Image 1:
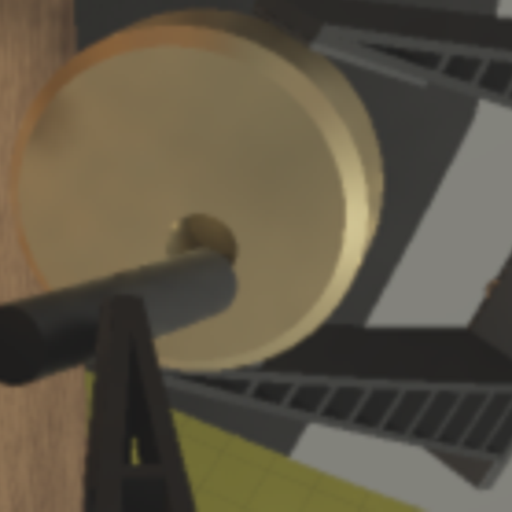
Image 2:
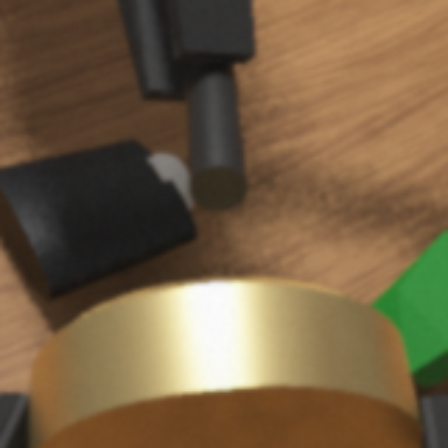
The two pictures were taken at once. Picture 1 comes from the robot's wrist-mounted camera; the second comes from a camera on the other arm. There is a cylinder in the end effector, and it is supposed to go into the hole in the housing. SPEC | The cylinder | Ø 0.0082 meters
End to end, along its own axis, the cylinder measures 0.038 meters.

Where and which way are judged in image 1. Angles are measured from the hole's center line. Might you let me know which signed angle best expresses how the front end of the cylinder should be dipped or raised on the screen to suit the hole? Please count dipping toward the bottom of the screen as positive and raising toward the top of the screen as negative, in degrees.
-8°
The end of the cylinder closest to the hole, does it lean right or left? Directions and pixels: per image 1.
It leans right.
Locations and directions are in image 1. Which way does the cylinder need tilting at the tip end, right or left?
Left
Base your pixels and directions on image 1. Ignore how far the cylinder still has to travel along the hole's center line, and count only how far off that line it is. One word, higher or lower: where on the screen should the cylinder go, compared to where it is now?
lower
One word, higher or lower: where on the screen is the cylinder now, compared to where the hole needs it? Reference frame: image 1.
higher
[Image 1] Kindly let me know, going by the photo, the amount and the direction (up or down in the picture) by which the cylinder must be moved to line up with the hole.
Down, 4 mm
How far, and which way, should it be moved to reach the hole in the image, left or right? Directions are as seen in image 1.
7 mm left
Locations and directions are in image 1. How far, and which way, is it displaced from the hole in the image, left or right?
7 mm right
